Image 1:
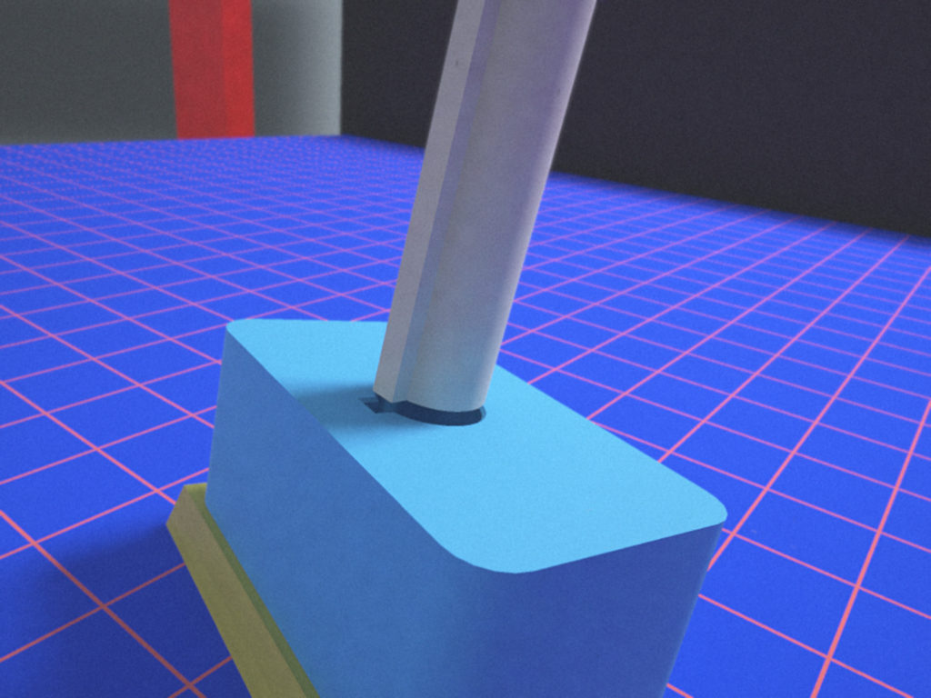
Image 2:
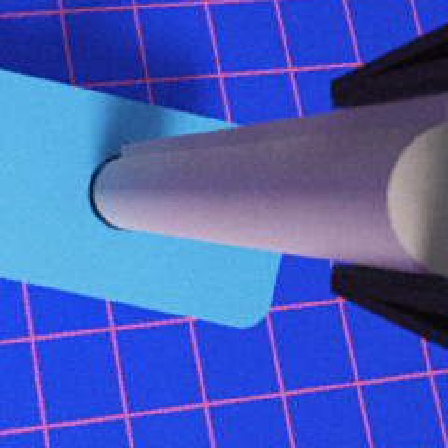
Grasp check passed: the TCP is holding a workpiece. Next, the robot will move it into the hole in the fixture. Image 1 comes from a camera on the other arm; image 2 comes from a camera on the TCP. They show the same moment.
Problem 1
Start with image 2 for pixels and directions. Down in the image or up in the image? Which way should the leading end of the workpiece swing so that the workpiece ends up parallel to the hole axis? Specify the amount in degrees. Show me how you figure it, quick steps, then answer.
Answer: Leading end at [130, 192]
50 mm back along its center line: [260, 195]
If it were straight, that would be at [274, 198]
The difference has a component of 2.5 px up in the image
At about 5.36 px/mm, that's 2.5 / 5.36 = 0.5 mm
Its tail end leans asin(0.5 / 50) = 1° that way, so its leading end points down in the image
Answer: Up, 1°
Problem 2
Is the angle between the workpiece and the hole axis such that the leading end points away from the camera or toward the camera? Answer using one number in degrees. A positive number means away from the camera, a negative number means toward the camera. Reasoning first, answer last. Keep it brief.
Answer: If it were straight, the workpiece would be seen about 29° from end-on
It's seen about 26° from end-on
Its tail end leans 29 - 26 = 3° toward the camera, so its leading end points away from the camera
Answer: 3
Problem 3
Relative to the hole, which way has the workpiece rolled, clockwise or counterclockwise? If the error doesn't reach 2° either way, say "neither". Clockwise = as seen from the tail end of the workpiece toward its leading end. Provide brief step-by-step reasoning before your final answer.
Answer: Across its leading end, its midline runs from [130, 234] to [130, 150]
Matched to the hole, that would run from [121, 233] to [139, 151]
So it's rolled about 12° counterclockwise
Answer: Counterclockwise
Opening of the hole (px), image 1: [430, 401]
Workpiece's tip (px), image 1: [434, 387]
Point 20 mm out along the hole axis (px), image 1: [452, 300]
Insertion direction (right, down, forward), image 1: [-0.21, 0.94, 0.28]
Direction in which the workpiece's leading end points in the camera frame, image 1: [-0.24, 0.92, 0.32]
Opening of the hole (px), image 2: [124, 192]
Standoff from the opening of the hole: 3.0 mm
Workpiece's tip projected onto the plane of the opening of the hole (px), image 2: [124, 192]
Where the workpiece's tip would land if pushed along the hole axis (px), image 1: [430, 401]
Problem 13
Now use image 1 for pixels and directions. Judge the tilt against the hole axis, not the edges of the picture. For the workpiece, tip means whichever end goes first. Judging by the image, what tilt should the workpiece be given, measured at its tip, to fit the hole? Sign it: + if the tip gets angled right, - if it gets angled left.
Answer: 2°
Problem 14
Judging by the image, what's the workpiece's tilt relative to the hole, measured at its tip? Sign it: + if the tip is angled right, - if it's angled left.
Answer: -2°
